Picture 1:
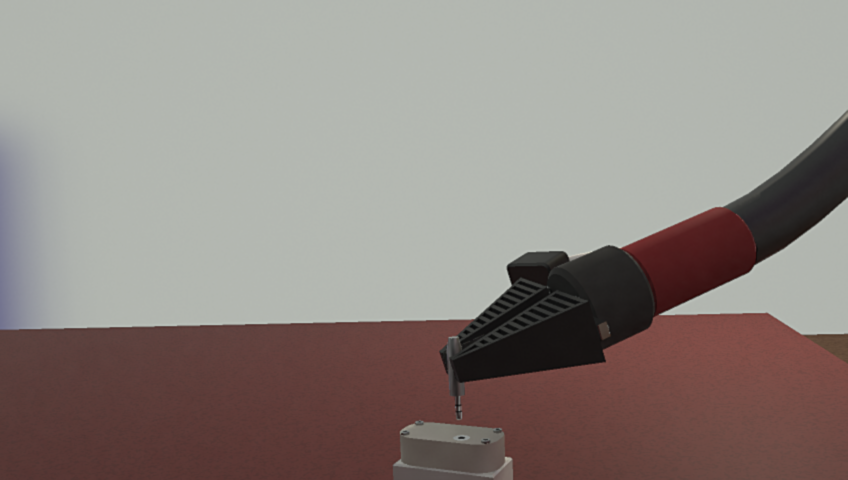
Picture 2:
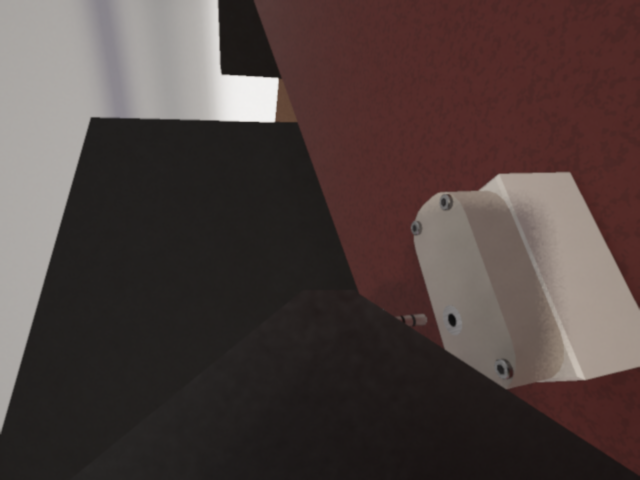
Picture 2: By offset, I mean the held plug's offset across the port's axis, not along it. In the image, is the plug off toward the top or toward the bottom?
Top
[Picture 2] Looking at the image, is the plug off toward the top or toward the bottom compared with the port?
It's off toward the top of the image.
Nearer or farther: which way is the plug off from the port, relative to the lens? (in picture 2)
Nearer
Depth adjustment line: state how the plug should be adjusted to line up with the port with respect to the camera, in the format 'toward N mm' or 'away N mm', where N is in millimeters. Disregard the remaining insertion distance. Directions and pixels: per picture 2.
away 1 mm
